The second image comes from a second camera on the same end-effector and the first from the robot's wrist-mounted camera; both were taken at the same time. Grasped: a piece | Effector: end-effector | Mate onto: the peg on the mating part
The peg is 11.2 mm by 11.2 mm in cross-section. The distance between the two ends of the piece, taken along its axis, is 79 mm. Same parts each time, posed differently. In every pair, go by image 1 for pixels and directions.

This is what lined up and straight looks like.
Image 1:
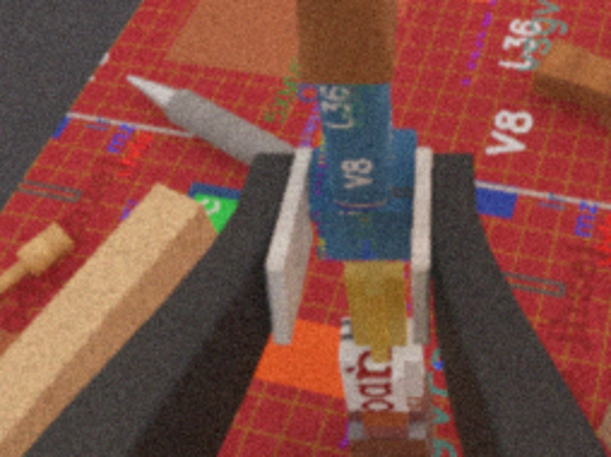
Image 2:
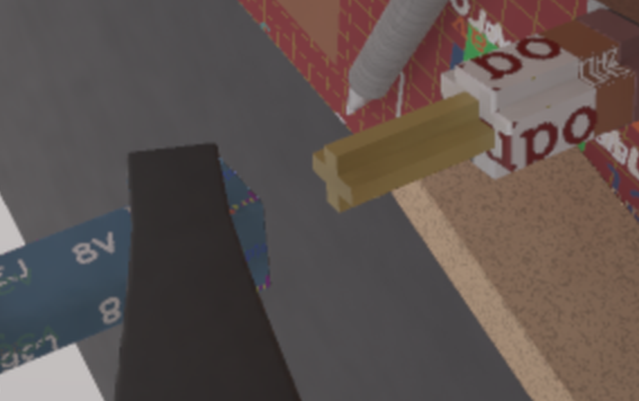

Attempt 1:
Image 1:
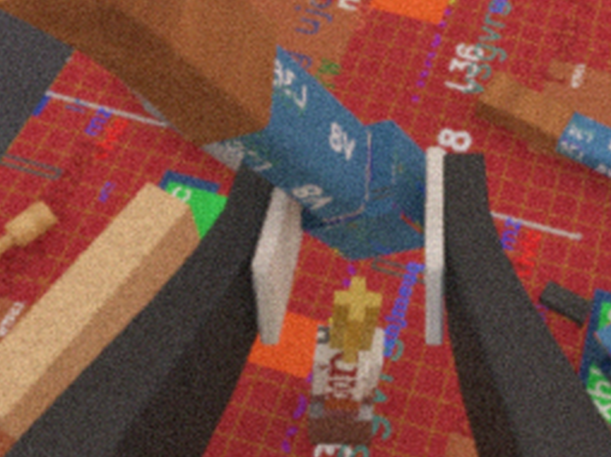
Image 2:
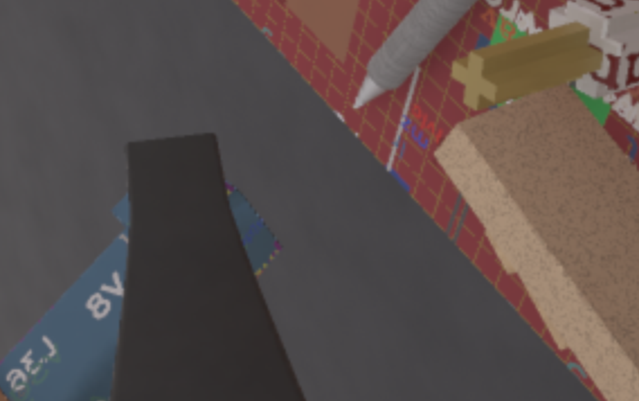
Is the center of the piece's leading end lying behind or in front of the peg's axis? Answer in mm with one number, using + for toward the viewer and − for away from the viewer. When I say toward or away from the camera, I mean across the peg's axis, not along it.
12

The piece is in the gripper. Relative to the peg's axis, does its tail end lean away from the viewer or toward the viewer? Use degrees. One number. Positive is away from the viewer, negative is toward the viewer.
-10

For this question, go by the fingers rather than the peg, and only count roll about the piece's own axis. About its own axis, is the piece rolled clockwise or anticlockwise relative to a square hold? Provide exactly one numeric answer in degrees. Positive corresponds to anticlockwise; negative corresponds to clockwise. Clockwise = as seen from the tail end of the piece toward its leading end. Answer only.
0

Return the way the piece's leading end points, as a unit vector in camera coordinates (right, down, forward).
[0.43, 0.45, 0.78]
